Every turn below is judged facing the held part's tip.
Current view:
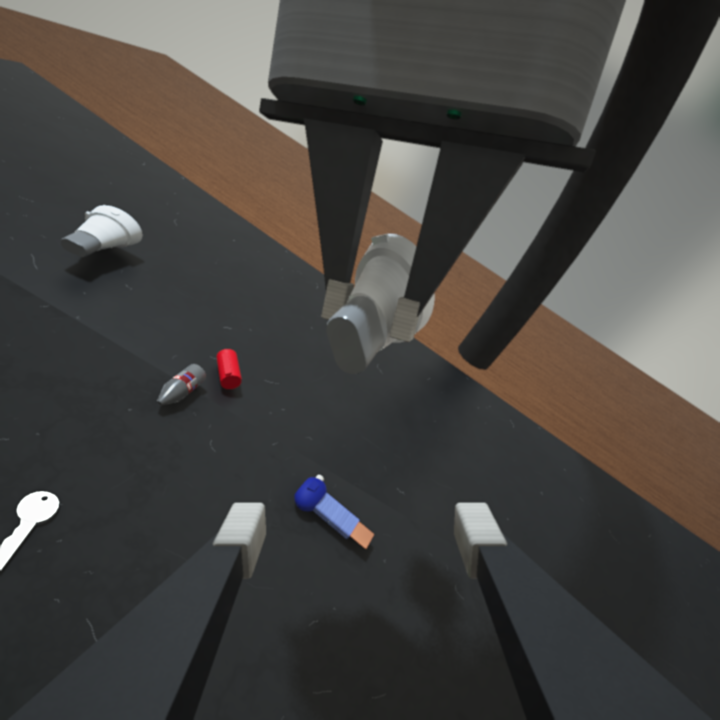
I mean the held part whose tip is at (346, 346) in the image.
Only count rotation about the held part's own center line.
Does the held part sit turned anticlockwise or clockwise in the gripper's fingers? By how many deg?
Anticlockwise, 24 degrees
